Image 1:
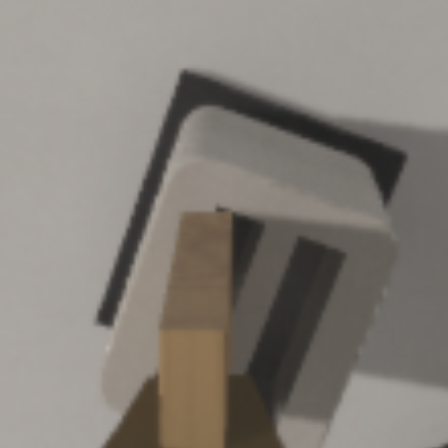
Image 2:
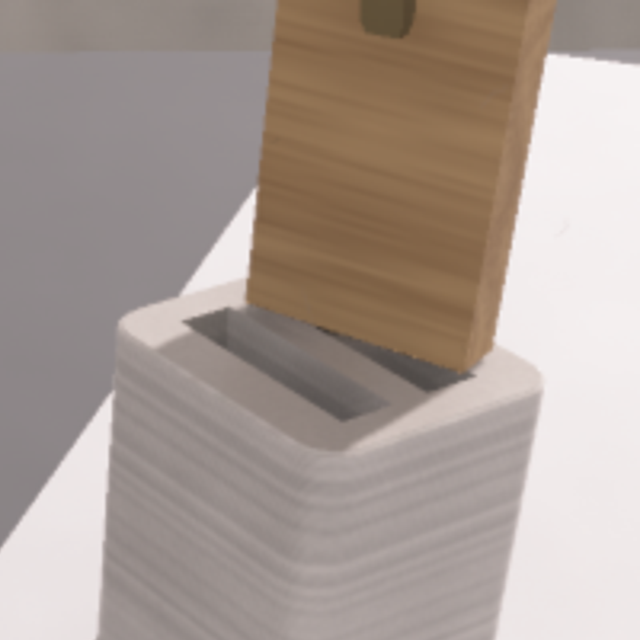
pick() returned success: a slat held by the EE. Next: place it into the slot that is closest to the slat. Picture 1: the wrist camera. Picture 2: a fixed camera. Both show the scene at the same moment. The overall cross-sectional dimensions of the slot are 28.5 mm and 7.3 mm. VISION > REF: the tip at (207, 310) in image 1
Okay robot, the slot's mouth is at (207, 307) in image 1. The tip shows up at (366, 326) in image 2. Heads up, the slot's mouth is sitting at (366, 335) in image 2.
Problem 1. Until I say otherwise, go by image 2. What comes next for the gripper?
Roll the slat 20° clockwise, as seen from its back end. Then push it straight in.

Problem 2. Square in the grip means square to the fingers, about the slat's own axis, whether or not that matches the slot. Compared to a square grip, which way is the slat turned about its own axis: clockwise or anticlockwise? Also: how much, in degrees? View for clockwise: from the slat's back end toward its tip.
1° clockwise
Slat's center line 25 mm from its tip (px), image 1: (202, 361)
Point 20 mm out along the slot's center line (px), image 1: (202, 348)
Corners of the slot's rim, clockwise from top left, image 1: (217, 205), (266, 223), (198, 403), (151, 387)
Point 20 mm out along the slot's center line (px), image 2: (389, 170)
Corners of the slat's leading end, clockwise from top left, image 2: (244, 303), (275, 282), (492, 351), (463, 374)
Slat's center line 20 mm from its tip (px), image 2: (389, 162)
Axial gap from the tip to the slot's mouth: 1.0 mm
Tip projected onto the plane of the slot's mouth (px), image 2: (365, 334)
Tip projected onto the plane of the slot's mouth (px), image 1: (207, 308)

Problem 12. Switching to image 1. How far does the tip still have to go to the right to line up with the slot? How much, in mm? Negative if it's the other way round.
0.0
